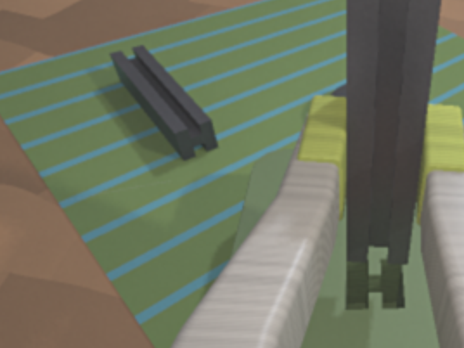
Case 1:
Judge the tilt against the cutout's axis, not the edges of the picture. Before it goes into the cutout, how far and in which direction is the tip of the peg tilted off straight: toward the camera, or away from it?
4.9° toward the camera
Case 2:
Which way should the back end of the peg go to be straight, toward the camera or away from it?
Toward the camera, by 4.9°.
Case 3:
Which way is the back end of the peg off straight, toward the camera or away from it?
Away from the camera, by 4.9°.
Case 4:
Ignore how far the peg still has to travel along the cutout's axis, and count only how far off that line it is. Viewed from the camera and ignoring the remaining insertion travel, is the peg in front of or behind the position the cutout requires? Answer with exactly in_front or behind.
behind
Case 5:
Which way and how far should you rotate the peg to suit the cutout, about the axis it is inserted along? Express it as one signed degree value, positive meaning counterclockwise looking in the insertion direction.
+4.4°
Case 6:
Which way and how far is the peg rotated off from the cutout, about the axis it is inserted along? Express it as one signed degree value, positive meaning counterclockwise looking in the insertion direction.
-4.4°
